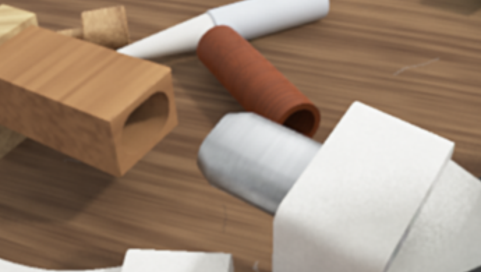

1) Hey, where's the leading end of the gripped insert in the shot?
(216, 141)

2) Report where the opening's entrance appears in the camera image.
(146, 122)

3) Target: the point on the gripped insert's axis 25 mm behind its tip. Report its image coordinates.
(333, 196)

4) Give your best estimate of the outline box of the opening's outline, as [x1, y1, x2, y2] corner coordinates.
[121, 91, 169, 155]

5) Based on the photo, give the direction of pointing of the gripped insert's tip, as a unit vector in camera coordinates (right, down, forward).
[-0.84, -0.38, 0.39]

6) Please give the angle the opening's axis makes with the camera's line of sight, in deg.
56.0

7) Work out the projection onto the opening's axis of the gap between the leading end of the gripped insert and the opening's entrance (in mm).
28

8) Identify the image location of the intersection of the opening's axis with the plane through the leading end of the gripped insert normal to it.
(249, 161)

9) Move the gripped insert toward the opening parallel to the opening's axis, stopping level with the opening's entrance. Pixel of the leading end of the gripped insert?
(106, 101)

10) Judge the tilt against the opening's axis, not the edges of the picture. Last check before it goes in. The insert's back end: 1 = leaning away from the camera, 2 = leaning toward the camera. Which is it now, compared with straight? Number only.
1

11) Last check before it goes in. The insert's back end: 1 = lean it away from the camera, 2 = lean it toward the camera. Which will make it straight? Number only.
2

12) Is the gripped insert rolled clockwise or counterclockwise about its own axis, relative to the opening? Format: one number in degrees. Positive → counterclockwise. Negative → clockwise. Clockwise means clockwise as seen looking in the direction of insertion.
8.1

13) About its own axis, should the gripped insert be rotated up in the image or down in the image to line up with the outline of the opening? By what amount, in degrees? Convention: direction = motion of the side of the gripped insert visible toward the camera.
8.1° up

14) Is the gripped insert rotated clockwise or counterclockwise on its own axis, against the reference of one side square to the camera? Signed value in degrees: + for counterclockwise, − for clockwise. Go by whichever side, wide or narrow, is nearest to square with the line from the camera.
-34.0

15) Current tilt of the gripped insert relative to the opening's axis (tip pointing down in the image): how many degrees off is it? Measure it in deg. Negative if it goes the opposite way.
-4.9

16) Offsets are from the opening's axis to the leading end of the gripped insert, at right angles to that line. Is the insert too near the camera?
Yes
